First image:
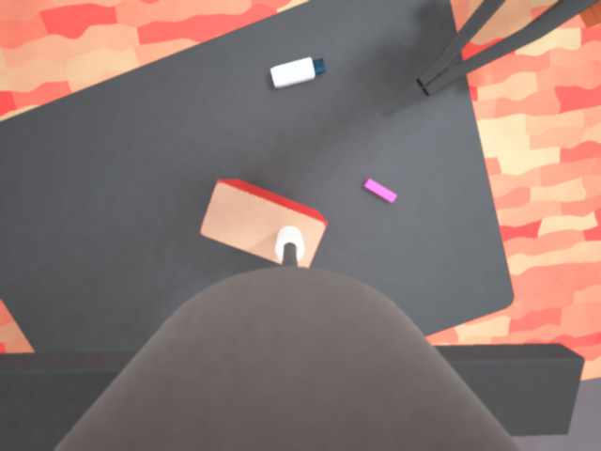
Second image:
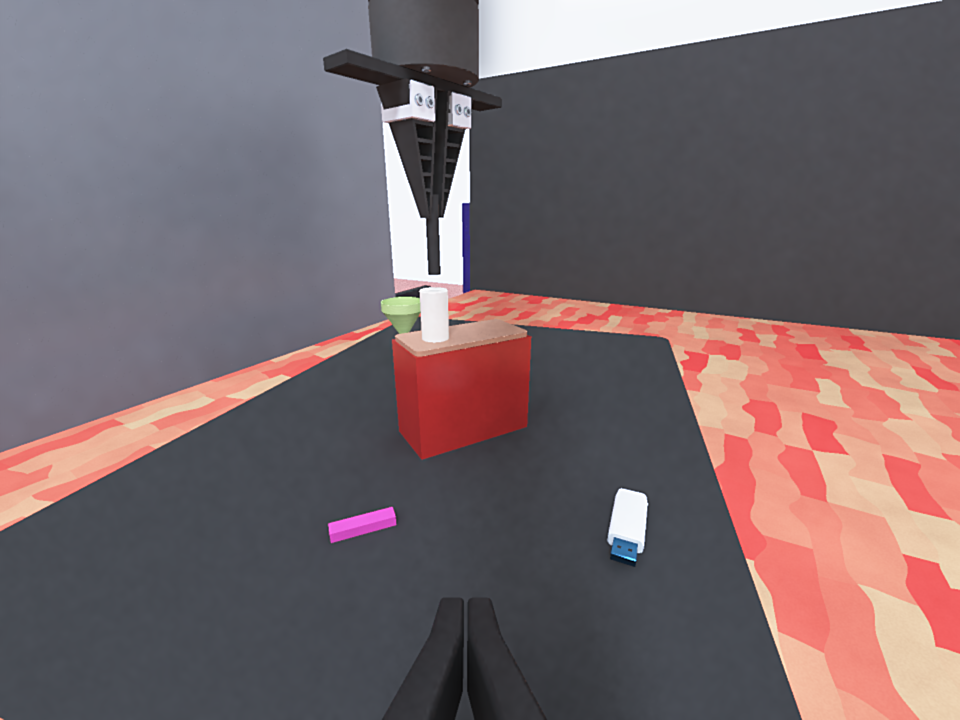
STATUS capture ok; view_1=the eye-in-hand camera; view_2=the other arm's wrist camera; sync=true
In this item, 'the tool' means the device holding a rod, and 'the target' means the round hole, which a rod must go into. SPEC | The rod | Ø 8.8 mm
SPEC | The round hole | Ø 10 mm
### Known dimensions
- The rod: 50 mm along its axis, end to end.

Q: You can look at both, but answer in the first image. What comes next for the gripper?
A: Move the rod 1.4 mm away from the camera. Then slide it straight in.
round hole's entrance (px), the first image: [289, 249]
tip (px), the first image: [289, 252]
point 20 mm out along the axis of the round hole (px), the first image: [289, 258]
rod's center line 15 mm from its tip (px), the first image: [289, 259]
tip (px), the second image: [434, 274]
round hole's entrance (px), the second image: [433, 289]
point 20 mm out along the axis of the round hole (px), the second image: [432, 260]
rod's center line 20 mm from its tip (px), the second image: [433, 243]
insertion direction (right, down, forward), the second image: [0.01, 0.93, 0.35]
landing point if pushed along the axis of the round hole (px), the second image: [435, 290]
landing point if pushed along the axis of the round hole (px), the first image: [289, 247]

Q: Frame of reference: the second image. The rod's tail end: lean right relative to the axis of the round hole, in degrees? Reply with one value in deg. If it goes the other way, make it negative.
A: 0.0
